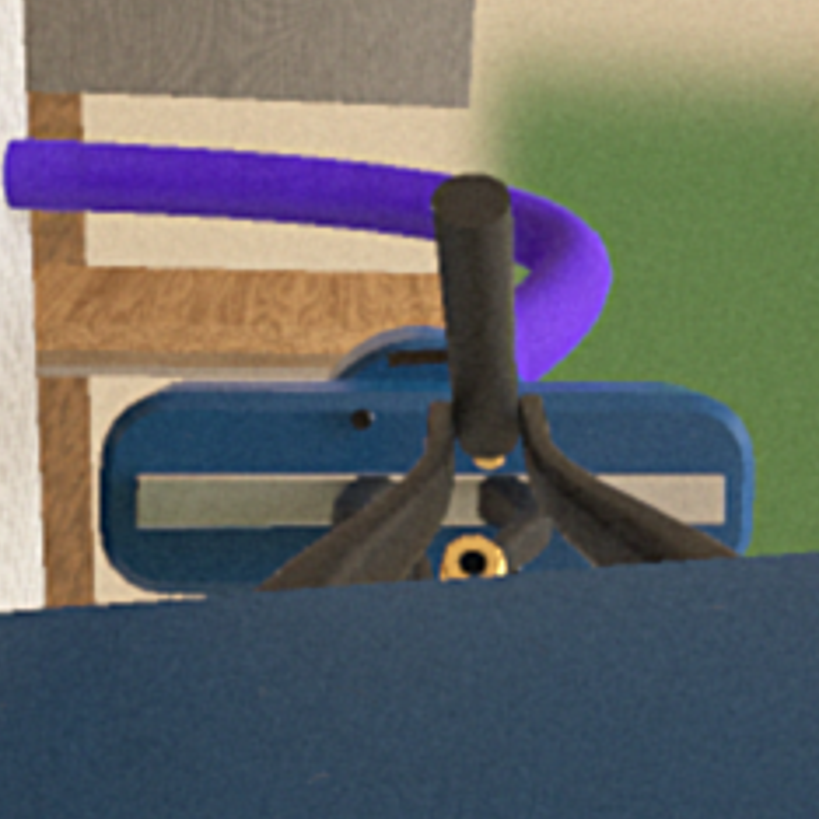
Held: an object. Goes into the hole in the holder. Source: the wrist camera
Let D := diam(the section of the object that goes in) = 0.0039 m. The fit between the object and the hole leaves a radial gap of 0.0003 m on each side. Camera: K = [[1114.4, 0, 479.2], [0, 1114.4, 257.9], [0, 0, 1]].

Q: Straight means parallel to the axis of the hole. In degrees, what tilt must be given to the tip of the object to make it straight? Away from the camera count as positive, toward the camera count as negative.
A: -1.8°
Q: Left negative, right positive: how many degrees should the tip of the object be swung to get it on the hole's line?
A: -6.9°
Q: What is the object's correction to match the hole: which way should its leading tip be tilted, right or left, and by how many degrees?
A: Left, 6.9 degrees
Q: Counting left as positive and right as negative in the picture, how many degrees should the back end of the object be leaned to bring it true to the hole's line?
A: -6.9°
